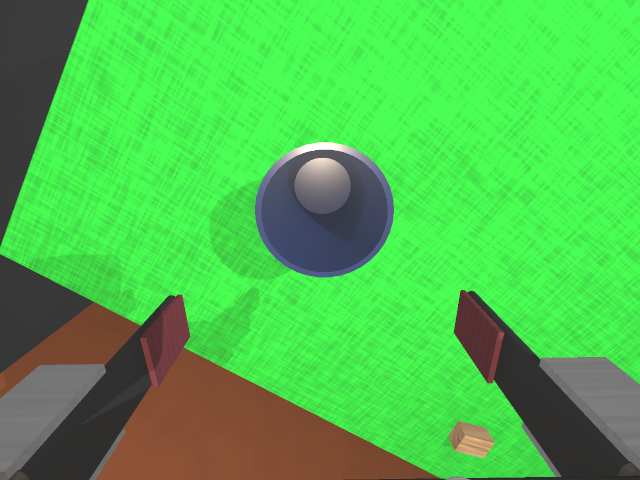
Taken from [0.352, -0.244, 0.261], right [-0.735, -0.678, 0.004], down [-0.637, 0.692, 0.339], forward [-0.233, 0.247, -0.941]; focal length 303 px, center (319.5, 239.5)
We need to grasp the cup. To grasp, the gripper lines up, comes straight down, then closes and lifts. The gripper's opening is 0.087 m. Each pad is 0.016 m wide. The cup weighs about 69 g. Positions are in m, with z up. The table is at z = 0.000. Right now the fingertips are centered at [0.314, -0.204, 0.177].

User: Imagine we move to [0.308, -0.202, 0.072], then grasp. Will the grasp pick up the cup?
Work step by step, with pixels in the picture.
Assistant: Open fingertips: [258, 229] and [391, 227]
Their height above the table: 0.072 m
Way in: clear.
The fingers overlap it by 0.024 m from their tips.
Width at the pads: 0.074 m
Once gripped, the pads press on it about 10° from head-on.
Weight: about 69 g
Center of mass: [323, 196], 0.016 m horizontally from the middle of where it's gripped
The pads can hold that.
Answer: Yes.
